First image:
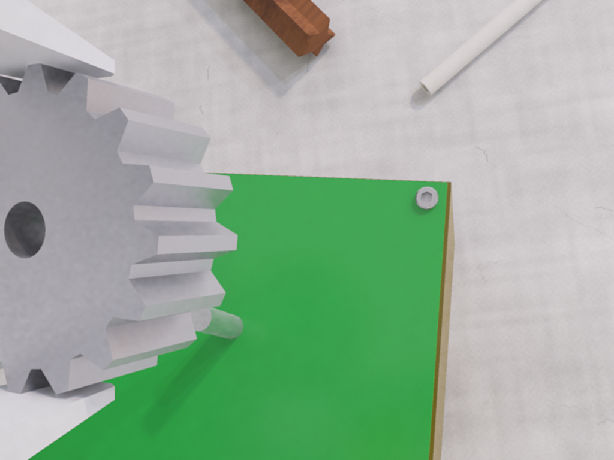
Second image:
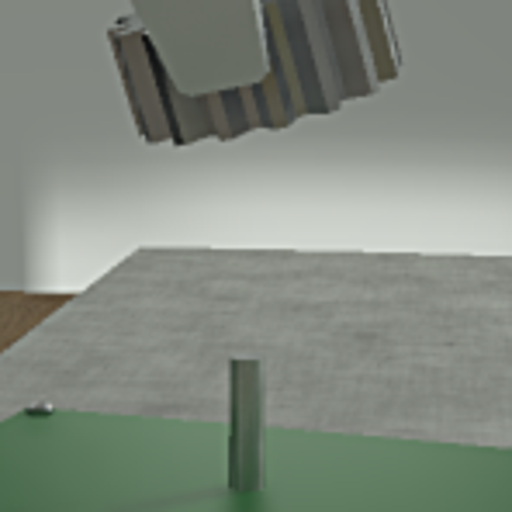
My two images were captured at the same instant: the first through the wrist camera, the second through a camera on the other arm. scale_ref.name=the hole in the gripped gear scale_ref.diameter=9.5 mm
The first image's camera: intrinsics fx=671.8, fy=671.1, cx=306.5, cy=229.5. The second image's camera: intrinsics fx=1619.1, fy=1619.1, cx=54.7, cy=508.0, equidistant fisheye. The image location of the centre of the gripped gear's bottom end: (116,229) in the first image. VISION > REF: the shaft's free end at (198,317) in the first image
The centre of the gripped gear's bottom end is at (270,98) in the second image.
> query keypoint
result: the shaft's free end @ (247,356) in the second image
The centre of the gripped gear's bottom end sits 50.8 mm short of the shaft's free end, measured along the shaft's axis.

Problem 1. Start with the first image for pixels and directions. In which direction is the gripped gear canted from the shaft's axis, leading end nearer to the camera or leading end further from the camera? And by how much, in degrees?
8° nearer
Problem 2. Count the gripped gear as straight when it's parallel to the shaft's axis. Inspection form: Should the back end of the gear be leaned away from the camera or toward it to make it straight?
The back end should be leaned 8° toward the camera.
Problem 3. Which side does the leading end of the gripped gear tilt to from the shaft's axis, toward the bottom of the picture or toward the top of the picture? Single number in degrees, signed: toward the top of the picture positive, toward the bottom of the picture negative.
+16
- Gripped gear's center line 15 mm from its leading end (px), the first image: (58,229)
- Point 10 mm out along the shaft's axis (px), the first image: (183,313)
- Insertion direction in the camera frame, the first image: [0.22, 0.23, 0.95]
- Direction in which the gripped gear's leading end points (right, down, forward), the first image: [0.43, 0.00, 0.90]
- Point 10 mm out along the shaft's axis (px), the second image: (247,307)
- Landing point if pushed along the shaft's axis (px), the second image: (270,345)
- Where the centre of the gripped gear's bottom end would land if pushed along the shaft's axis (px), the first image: (209,273)
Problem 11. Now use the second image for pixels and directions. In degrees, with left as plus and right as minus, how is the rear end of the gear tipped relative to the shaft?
+15°
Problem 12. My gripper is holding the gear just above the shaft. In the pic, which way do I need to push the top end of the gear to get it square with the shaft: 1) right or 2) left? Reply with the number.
1
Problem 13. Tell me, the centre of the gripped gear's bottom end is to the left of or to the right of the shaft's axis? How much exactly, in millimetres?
5 mm right
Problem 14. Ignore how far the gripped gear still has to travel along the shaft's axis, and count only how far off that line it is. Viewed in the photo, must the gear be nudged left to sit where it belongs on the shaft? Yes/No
Yes
